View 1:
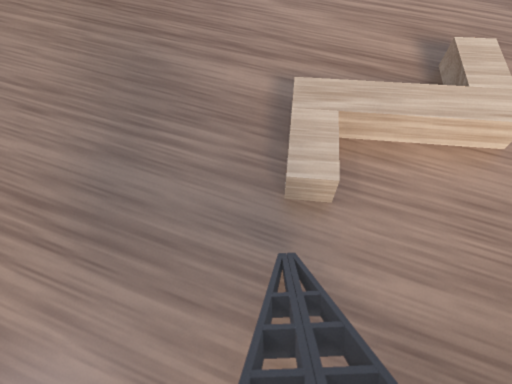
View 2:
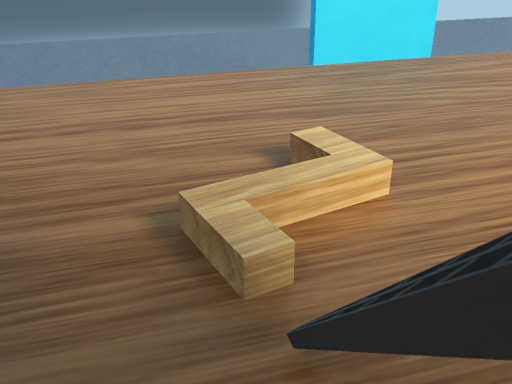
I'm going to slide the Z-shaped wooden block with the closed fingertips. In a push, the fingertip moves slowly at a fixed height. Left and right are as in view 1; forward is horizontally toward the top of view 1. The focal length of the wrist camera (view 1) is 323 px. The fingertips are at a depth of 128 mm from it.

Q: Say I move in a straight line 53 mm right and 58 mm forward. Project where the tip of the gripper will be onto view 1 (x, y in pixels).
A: (391, 142)

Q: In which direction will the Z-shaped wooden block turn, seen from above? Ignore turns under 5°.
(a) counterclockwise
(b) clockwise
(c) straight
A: c
